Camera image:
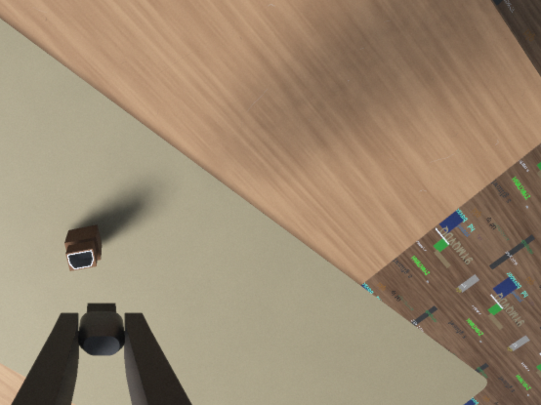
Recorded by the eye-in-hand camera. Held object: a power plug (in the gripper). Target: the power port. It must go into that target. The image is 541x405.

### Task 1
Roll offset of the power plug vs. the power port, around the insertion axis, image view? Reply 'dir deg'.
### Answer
cw 11.4

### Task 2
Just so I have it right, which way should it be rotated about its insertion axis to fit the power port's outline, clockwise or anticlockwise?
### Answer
Anticlockwise

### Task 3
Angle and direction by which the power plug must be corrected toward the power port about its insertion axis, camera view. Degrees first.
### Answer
11.4° counterclockwise

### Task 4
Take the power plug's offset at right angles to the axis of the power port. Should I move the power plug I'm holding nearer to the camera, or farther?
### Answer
I should move it nearer.

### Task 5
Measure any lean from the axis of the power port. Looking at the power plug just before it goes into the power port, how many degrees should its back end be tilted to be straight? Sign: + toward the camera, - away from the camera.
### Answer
-5.4°

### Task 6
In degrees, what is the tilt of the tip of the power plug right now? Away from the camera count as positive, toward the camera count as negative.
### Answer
+5.4°

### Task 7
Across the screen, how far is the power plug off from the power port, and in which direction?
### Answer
15 mm to the right

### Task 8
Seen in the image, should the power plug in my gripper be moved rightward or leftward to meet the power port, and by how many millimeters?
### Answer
Leftward, 15 mm

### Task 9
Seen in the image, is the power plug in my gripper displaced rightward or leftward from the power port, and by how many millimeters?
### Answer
Rightward, 15 mm
